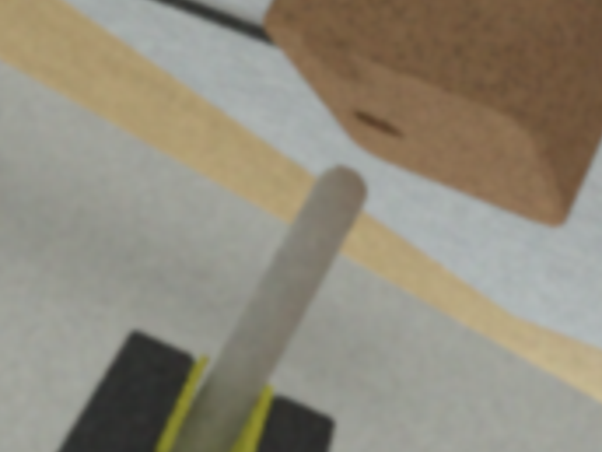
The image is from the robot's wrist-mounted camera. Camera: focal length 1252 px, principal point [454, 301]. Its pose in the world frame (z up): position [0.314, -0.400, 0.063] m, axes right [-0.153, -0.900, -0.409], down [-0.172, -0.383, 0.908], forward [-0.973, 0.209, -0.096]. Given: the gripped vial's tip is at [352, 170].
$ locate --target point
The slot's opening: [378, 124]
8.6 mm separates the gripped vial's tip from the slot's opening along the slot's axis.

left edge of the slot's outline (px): [352, 111]
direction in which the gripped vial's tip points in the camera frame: [0.43, -0.85, 0.29]
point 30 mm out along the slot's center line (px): [296, 302]
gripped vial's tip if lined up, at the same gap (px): [355, 174]
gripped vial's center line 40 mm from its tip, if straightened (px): [239, 414]
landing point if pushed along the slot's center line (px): [376, 119]
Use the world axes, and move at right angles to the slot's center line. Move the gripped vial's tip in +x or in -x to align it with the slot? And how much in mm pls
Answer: -x, 2.6 mm
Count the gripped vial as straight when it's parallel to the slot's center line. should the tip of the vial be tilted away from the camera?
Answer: no
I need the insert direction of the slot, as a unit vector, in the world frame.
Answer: [0.00, 0.00, -1.00]
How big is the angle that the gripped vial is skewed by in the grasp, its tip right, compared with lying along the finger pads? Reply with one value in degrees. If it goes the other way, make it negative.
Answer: 4
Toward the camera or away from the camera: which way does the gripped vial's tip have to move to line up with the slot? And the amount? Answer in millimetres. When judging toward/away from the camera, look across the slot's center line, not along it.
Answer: Hard to tell from this view: probably between 7.0 mm toward and 5.0 mm away. A closer look or another angle would help.
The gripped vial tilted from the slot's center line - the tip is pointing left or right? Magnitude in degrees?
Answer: right, 4°
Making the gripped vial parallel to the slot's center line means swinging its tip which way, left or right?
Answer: left
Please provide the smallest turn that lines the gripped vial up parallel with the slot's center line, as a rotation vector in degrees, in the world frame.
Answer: [0, -12, 0]
